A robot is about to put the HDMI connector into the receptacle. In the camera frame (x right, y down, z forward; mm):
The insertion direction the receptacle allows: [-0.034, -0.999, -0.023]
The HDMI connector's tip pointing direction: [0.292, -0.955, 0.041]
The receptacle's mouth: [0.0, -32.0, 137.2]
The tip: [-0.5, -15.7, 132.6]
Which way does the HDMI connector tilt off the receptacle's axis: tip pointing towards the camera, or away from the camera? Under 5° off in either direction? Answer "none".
none
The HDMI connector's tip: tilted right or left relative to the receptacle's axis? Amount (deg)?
right, 19°
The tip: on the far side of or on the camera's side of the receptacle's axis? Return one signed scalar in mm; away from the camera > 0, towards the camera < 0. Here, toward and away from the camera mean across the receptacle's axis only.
-4.9
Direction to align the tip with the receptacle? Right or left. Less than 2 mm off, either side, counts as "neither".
neither
